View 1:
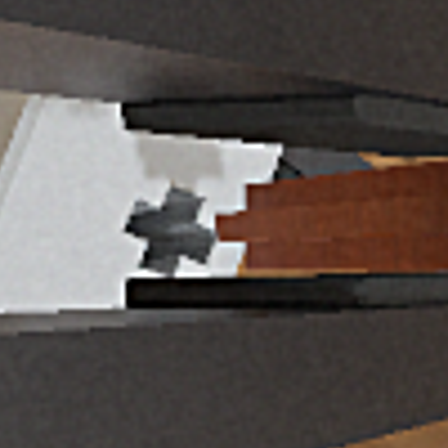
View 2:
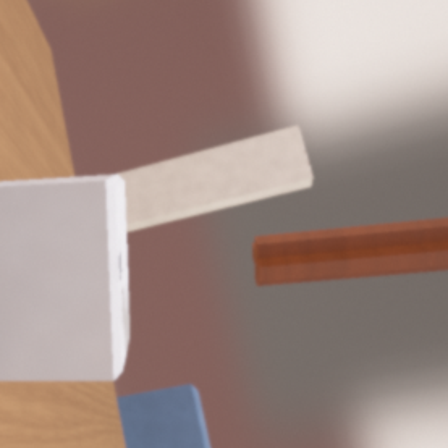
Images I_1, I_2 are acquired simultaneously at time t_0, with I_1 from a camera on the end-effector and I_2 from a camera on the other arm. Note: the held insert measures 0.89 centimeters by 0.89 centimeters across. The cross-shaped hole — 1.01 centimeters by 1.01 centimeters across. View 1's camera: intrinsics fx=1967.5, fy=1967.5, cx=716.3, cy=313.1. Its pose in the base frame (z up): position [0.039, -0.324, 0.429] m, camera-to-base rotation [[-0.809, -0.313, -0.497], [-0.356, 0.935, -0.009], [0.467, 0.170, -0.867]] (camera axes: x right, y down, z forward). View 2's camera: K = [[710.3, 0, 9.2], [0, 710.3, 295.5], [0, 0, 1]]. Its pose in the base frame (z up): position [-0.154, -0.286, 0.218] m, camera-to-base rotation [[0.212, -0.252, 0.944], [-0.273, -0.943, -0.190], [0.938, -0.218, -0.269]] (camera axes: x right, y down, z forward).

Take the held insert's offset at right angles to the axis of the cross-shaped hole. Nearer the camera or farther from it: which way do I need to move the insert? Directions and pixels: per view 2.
Farther from it.
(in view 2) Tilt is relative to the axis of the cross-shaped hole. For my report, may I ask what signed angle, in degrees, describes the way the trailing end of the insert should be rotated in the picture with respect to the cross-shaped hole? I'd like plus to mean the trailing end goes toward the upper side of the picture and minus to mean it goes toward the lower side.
-3.6°
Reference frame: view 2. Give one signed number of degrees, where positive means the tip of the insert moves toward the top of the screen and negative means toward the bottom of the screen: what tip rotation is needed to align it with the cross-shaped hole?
3.6
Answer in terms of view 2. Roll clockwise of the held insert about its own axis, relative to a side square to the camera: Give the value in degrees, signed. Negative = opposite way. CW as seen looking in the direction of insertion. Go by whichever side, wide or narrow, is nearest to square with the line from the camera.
-31.9
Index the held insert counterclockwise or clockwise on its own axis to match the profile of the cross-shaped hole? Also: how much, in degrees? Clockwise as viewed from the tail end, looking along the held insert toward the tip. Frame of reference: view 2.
clockwise, 22.5 deg
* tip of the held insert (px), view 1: (258, 227)
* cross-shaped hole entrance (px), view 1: (172, 231)
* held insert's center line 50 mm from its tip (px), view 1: (432, 217)
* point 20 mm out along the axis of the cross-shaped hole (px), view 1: (228, 220)
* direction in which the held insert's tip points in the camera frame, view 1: [-0.49, -0.02, 0.87]
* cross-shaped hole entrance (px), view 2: (121, 265)
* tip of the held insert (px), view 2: (255, 261)
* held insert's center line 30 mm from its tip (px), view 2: (437, 245)
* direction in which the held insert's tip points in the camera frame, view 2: [-0.97, 0.08, 0.21]
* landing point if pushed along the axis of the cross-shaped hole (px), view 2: (120, 265)
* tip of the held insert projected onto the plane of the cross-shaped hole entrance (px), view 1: (188, 240)
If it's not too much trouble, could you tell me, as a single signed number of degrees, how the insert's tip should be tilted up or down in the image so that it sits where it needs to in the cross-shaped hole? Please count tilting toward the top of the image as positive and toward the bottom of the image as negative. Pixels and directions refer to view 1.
-2.0°
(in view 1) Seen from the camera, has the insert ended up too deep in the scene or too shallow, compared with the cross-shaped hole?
Too deep
